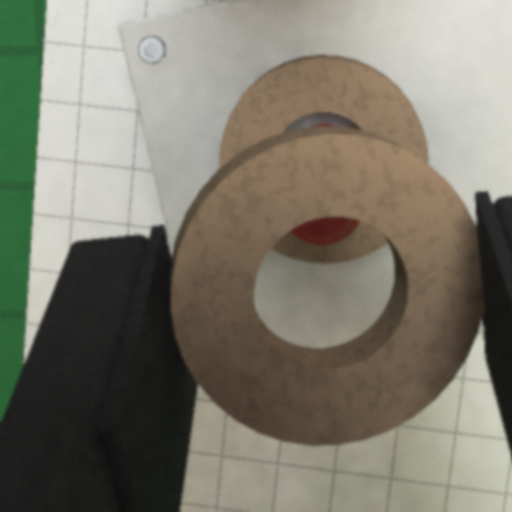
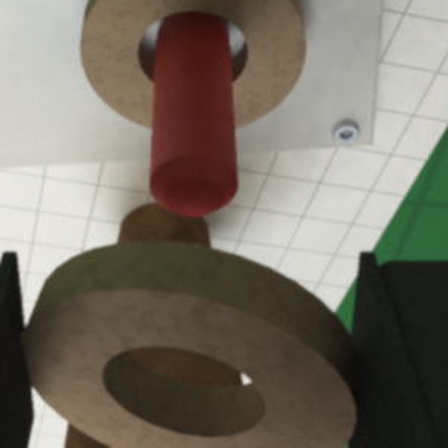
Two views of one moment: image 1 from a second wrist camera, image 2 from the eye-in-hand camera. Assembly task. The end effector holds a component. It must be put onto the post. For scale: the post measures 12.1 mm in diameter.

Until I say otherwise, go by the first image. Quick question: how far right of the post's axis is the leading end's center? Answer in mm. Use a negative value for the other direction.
0
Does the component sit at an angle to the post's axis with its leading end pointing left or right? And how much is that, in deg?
left, 11 deg
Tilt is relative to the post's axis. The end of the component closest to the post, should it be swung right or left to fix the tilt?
It should be swung right.
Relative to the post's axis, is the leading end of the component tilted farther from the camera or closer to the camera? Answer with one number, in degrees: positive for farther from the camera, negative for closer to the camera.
2
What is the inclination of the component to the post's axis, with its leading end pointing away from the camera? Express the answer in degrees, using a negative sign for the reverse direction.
2
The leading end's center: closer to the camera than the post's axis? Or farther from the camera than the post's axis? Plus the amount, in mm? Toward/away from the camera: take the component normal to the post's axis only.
farther, 2 mm
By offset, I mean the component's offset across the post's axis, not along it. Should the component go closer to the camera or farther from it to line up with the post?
Closer
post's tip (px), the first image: (321, 208)
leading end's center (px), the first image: (321, 276)
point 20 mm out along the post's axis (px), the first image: (319, 252)
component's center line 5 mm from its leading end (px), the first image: (330, 290)
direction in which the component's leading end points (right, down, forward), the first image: [-0.12, -0.12, 0.99]
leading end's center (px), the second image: (193, 343)
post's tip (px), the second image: (193, 197)
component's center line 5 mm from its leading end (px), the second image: (184, 385)
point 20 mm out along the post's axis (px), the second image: (194, 330)
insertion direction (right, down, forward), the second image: [0.00, -0.66, 0.75]
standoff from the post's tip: 23 mm
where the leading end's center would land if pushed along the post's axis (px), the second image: (193, 187)
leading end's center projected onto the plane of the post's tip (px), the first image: (323, 221)
